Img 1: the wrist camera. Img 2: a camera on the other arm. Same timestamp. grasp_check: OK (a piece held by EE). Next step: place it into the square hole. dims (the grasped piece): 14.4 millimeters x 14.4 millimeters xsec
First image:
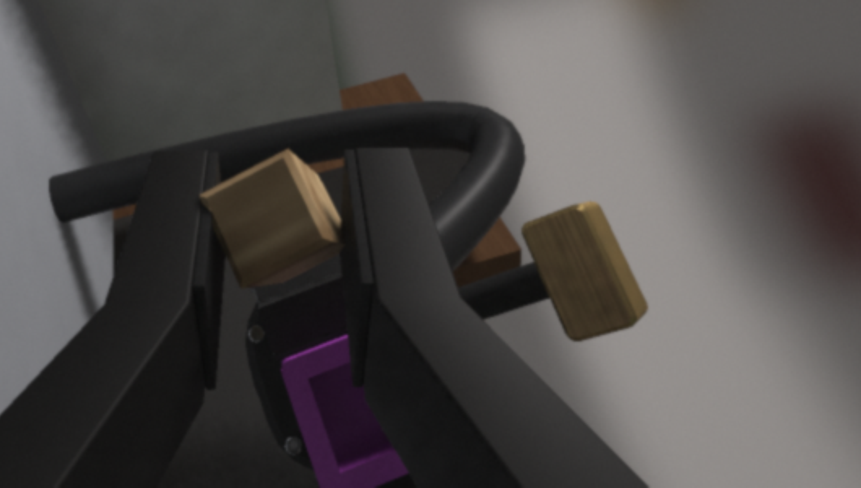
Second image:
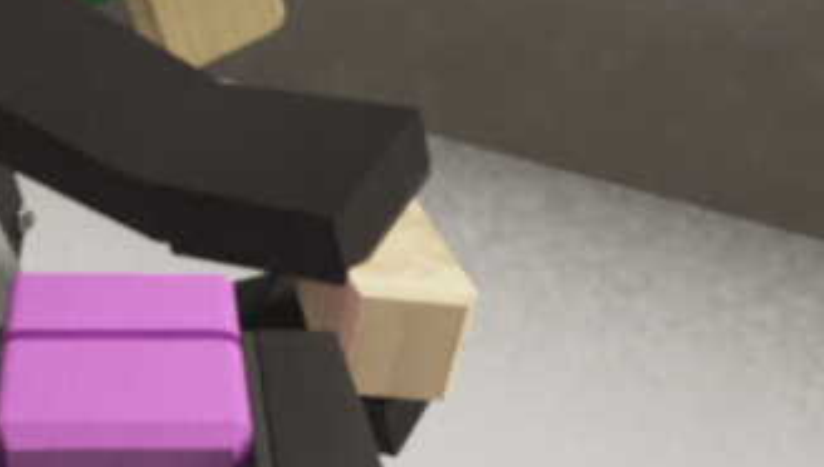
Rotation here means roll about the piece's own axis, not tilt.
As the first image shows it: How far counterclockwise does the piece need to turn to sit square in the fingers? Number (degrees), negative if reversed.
-25
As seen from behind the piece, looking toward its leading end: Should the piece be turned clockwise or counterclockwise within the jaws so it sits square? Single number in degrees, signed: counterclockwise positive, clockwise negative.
-25
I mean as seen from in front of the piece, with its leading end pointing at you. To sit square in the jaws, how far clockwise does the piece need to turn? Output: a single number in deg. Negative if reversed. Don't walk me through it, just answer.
-25
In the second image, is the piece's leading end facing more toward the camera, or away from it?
Toward
